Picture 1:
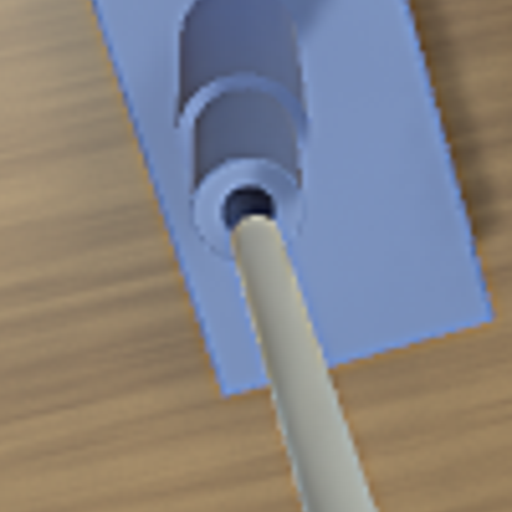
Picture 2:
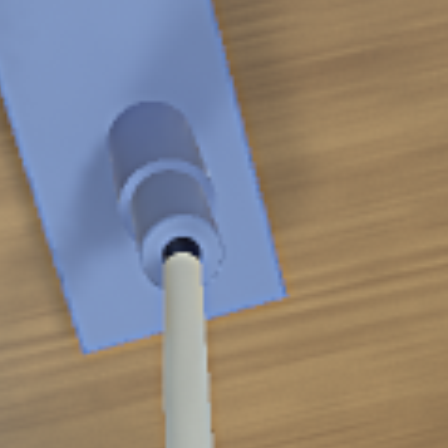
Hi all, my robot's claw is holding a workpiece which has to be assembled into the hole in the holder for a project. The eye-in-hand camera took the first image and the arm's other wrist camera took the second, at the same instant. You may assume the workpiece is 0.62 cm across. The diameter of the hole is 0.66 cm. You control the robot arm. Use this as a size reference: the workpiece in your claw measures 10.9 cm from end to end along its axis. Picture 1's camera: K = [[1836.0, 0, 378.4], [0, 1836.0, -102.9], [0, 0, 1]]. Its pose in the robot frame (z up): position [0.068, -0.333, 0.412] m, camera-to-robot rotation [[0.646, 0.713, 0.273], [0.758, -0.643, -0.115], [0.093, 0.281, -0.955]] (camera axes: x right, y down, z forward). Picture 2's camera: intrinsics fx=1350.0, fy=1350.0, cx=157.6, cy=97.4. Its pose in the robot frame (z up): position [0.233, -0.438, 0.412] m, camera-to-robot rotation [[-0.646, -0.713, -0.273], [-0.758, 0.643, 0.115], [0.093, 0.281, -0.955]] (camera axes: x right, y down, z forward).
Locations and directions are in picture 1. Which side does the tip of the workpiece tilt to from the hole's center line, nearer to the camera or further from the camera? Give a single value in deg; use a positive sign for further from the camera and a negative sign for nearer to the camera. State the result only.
3.5

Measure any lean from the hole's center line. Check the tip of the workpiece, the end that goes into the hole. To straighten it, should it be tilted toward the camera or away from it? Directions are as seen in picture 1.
Toward the camera

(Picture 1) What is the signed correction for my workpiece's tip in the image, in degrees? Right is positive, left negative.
5.5°

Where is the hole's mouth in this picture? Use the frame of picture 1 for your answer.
[248, 211]

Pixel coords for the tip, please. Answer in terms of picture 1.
[255, 239]

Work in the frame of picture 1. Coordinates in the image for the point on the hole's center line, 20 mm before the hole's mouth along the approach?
[252, 288]

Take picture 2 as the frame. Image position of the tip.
[182, 269]

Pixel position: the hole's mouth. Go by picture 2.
[182, 255]

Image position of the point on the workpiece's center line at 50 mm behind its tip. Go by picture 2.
[188, 446]

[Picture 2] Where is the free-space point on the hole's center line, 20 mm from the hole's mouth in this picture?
[196, 305]

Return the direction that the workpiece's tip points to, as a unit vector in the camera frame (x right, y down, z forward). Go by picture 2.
[0.00, -0.34, 0.94]

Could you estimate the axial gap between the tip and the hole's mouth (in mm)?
6.9 mm

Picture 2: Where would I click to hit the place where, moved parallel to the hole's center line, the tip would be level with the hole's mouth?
[177, 253]

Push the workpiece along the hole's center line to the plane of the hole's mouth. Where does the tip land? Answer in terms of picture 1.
[254, 214]

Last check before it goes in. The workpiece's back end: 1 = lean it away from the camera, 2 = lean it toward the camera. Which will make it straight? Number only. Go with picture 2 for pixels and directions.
2

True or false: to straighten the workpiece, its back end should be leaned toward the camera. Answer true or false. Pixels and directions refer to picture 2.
true
